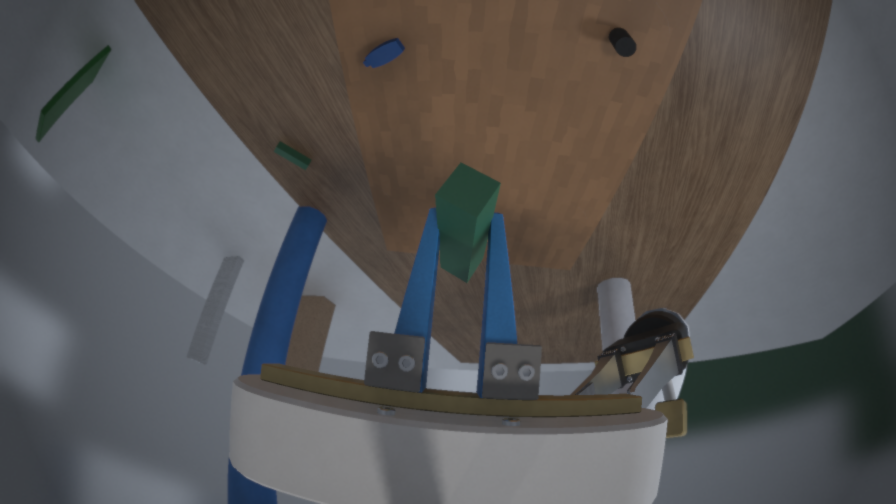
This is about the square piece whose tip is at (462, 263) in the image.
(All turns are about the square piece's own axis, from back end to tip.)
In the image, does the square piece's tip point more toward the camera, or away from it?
Away

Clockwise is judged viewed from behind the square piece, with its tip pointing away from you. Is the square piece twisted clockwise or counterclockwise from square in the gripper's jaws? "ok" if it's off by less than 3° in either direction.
Clockwise

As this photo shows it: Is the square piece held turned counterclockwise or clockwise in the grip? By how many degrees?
Clockwise, 28°

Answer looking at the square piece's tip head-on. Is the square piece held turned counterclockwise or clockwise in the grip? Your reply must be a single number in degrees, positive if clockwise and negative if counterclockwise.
-28
